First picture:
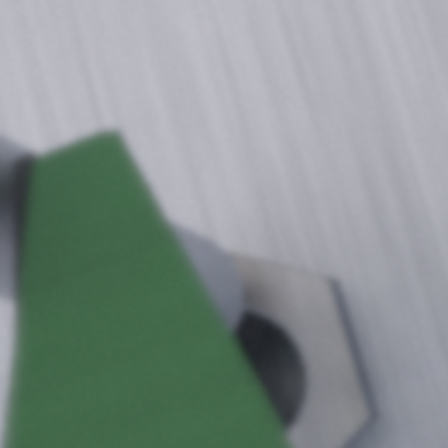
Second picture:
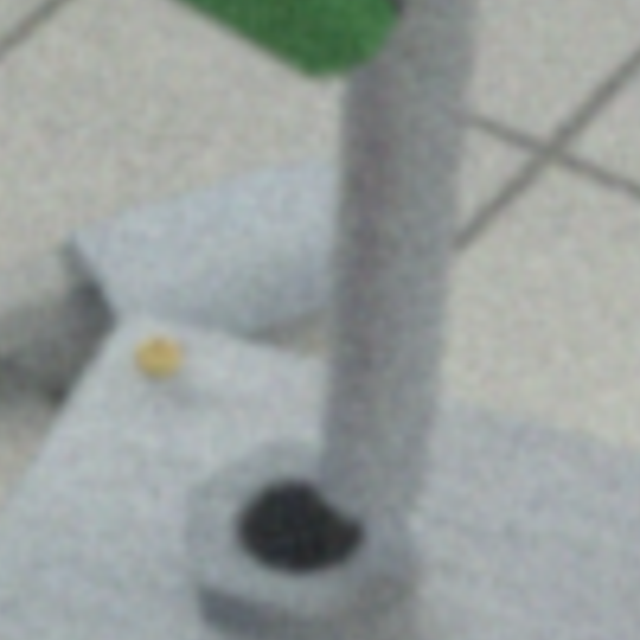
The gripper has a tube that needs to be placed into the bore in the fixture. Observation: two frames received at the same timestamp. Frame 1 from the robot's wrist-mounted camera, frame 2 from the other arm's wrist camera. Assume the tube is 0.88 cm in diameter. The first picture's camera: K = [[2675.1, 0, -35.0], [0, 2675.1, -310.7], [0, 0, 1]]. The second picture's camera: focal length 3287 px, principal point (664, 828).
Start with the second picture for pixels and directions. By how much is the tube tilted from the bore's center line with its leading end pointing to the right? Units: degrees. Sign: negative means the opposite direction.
-4

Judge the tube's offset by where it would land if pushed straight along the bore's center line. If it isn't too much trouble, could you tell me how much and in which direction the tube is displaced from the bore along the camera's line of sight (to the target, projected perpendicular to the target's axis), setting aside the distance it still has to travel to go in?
2.1 mm toward the camera

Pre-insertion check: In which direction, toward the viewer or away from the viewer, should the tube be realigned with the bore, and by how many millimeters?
Away from the viewer, 2.1 mm

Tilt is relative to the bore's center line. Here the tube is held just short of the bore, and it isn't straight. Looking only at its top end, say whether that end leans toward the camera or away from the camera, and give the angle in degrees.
Toward the camera, 2°
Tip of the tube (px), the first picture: (184, 295)
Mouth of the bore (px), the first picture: (234, 379)
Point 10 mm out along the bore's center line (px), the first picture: (203, 379)
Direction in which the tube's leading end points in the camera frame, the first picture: [0.33, 0.31, 0.89]
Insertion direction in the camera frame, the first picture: [0.31, 0.24, 0.92]
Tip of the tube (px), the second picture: (373, 480)
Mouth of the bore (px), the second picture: (300, 524)
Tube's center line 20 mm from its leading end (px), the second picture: (389, 295)
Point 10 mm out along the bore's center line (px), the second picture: (296, 436)
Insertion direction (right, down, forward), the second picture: [-0.05, 0.61, 0.79]
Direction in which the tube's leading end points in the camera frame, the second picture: [-0.13, 0.59, 0.79]
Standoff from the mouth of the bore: 0.71 cm
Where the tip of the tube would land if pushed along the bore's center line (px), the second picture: (374, 542)
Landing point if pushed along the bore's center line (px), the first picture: (206, 298)

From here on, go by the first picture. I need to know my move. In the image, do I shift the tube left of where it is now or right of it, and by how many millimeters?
Right of it, 2.0 mm
